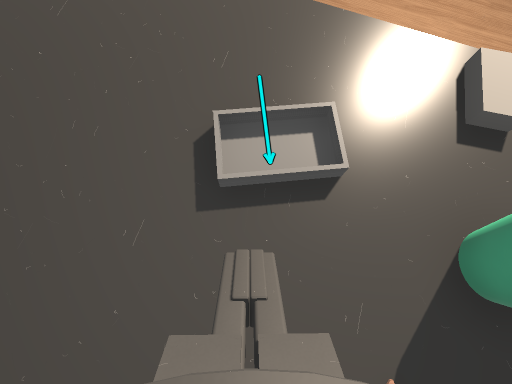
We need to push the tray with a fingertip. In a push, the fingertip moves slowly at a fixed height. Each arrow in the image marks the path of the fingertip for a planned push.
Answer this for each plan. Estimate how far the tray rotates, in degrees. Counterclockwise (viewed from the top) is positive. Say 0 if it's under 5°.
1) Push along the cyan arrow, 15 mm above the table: 23
